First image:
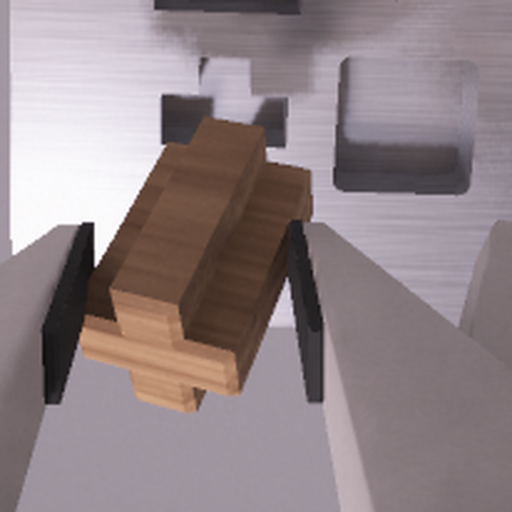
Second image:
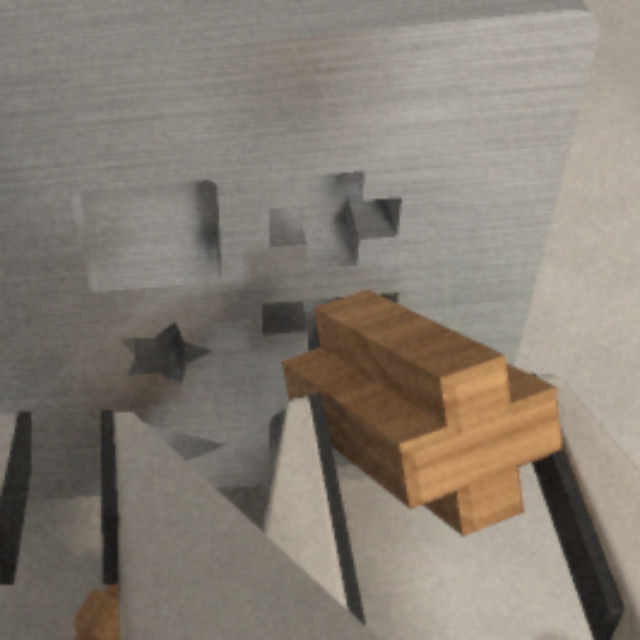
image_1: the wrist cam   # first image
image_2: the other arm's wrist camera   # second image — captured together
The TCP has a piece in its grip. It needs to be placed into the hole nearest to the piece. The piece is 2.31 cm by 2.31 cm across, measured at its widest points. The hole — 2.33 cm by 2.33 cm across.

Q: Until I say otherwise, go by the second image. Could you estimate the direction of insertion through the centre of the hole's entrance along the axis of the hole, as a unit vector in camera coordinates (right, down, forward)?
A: [0.00, -0.70, 0.71]

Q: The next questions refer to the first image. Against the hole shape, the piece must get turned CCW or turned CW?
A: CW

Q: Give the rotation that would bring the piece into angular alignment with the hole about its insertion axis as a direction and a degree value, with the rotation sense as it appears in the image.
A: clockwise 2 deg

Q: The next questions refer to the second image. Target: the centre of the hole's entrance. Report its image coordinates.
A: [334, 222]

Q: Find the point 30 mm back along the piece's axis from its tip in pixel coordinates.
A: [461, 433]

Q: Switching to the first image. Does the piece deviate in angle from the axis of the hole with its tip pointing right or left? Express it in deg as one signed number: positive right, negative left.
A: 21

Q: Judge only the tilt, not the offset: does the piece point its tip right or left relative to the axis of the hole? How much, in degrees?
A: Right, 21 degrees

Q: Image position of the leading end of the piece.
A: [242, 172]

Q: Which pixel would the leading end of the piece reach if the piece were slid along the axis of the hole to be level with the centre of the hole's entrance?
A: [239, 117]

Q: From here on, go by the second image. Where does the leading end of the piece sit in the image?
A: [348, 362]

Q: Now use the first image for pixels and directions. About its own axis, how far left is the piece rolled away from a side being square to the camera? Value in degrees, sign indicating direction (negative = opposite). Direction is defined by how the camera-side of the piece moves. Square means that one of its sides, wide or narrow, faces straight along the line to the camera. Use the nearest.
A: 22

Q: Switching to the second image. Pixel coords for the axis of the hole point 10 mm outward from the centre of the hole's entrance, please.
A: [343, 261]

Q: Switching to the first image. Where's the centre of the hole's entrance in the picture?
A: [223, 120]

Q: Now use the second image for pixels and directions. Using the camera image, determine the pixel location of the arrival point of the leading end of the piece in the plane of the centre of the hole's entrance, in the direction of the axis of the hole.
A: [318, 226]

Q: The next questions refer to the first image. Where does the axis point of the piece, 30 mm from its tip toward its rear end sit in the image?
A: [168, 324]

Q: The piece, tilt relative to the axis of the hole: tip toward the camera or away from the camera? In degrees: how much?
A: Toward, 28 degrees

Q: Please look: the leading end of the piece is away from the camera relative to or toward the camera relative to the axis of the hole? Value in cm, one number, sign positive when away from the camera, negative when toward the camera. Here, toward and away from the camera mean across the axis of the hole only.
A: 0.0
